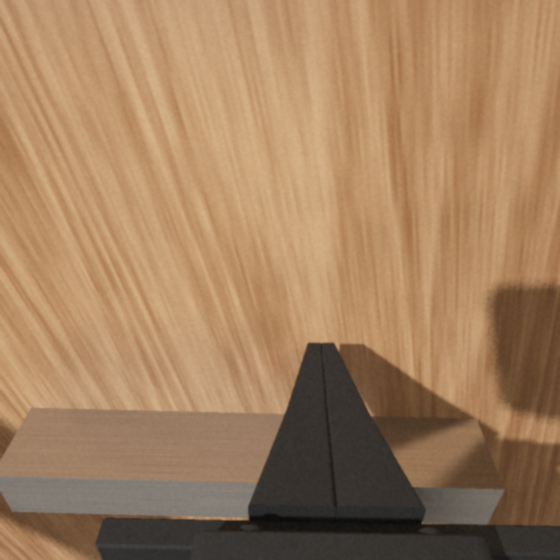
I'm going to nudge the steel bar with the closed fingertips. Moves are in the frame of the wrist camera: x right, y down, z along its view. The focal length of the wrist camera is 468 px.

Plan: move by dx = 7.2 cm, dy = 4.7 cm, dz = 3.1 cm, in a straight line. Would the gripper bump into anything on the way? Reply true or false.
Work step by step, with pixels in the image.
Path of the gripper's tip: [320, 351] to [504, 463]
Height above the table: 1.5 cm to 1.5 cm
After 7.0 cm, a finger hits the steel bar at [458, 488].
Answer: true

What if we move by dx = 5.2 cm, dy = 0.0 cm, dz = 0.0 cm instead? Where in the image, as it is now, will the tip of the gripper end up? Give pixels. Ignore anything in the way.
[489, 351]
